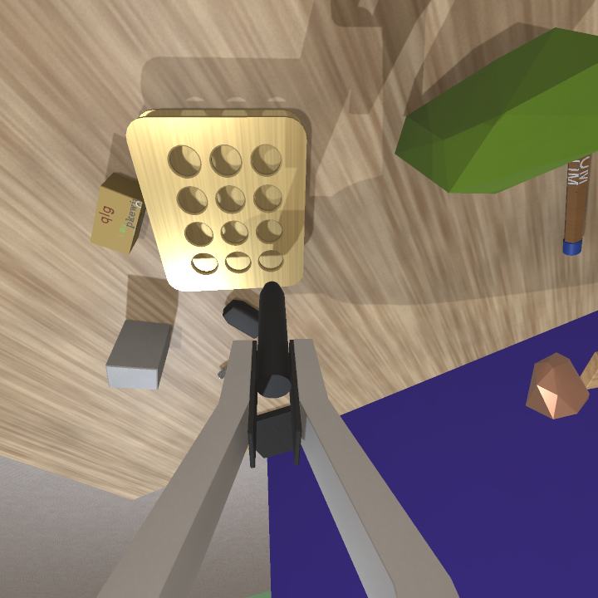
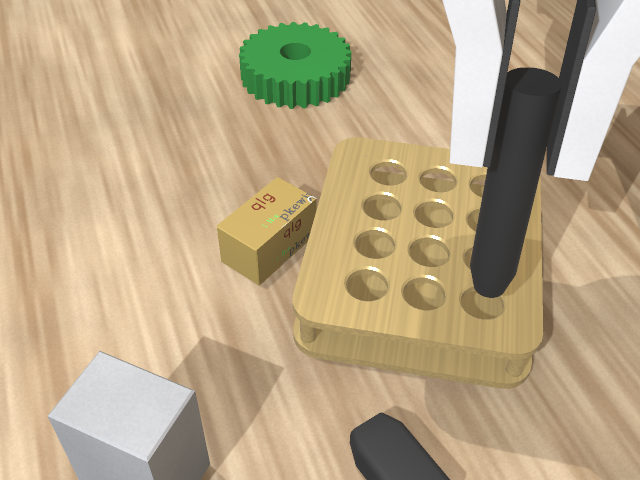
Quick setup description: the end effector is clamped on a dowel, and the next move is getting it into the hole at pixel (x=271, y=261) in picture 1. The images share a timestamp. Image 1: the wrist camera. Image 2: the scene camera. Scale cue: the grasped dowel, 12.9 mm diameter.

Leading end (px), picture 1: (271, 288)
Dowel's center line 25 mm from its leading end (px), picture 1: (272, 317)
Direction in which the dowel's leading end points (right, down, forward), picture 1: [-0.08, -0.56, 0.82]
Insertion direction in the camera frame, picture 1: [-0.11, -0.63, 0.77]
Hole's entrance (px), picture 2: (482, 300)
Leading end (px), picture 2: (489, 286)
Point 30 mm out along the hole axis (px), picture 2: (500, 232)
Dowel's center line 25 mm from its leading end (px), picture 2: (503, 219)
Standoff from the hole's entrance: 15 mm
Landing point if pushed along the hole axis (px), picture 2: (480, 319)
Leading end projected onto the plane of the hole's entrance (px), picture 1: (270, 272)
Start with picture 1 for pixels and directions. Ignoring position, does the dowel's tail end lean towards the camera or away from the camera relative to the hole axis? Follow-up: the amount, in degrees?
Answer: 4.6 deg towards
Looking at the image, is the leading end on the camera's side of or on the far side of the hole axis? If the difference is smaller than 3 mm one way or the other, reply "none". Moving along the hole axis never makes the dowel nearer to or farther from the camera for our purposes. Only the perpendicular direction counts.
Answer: Far side
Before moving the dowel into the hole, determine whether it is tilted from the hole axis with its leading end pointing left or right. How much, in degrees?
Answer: 1.5 deg right
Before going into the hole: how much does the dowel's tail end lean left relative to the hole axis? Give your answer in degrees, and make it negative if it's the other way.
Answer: 1.5
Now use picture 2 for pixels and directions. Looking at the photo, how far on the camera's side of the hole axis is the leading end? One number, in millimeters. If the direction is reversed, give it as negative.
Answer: 7
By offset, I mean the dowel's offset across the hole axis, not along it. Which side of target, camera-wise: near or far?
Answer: Near.
